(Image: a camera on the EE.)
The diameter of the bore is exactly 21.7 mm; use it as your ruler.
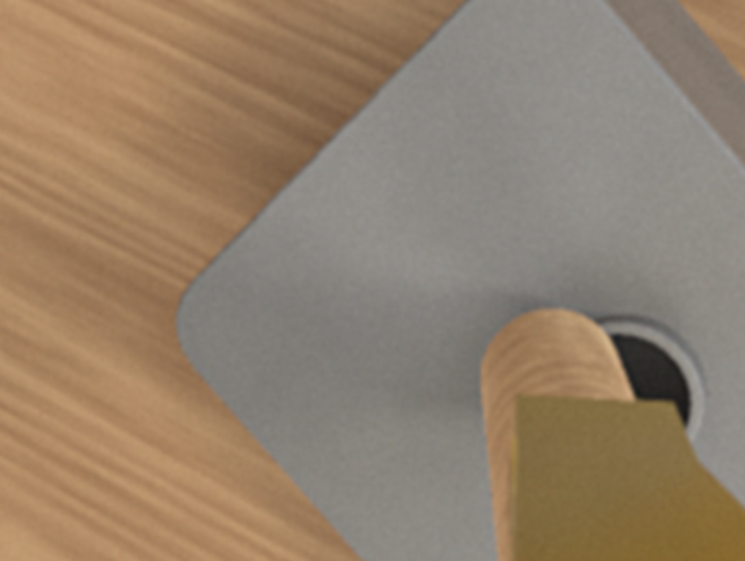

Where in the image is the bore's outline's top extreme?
(625, 333)
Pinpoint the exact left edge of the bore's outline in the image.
(552, 392)
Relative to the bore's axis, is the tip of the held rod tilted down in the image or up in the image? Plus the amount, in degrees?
up, 1 degree
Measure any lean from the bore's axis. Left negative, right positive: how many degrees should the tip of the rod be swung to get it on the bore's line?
19°
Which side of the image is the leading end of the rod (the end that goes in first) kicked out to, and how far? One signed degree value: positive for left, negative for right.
19°
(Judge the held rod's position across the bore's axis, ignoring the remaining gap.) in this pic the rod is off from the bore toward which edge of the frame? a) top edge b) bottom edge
a
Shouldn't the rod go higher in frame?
No
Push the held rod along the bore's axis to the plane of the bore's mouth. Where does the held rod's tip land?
(556, 366)
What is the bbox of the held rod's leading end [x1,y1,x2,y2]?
[481, 309, 618, 438]
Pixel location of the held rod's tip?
(549, 375)
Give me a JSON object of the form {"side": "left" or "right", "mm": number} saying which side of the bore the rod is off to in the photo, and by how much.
{"side": "left", "mm": 10}
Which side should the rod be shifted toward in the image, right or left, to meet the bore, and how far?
Right, 10 mm
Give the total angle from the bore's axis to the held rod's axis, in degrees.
19 degrees
